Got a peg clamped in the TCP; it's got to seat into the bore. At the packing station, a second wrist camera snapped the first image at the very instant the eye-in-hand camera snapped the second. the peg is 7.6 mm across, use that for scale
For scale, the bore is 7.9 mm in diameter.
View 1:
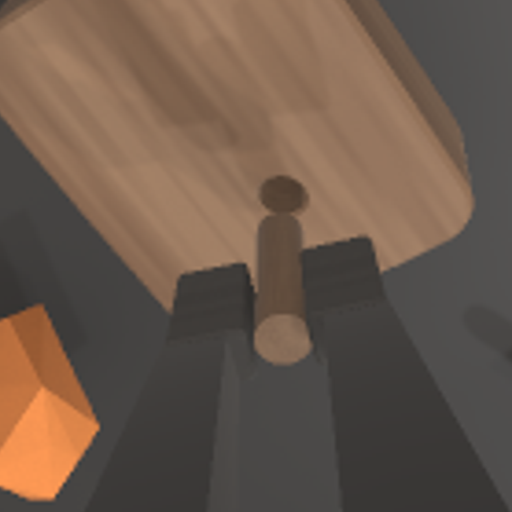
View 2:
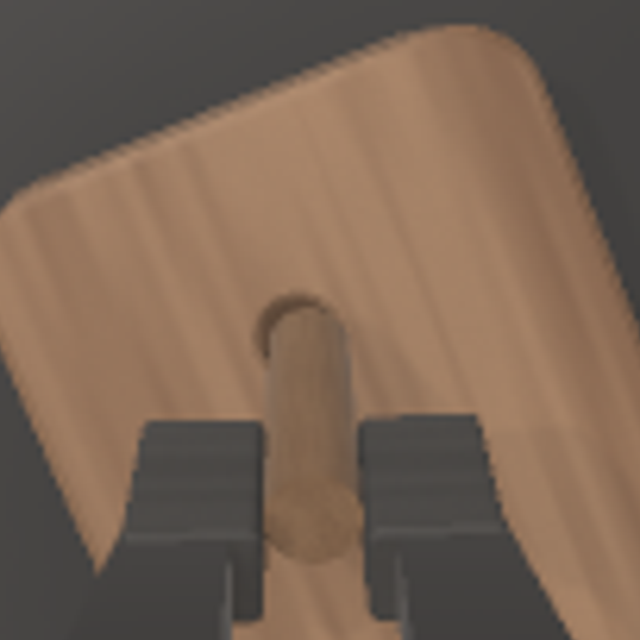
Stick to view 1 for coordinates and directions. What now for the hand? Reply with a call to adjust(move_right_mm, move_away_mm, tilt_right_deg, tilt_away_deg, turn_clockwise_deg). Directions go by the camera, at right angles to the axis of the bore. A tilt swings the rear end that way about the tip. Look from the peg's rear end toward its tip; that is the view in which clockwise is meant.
adjust(-0.5, -0.6, -3, 14, 0)
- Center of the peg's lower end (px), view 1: (280, 233)
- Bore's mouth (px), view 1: (281, 197)
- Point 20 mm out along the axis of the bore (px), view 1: (273, 268)
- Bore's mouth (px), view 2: (299, 338)
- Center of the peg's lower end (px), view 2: (309, 345)
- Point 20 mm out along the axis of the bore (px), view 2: (327, 370)
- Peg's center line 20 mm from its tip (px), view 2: (311, 429)
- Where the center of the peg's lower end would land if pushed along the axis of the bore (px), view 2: (296, 331)
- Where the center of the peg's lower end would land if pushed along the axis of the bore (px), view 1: (283, 201)
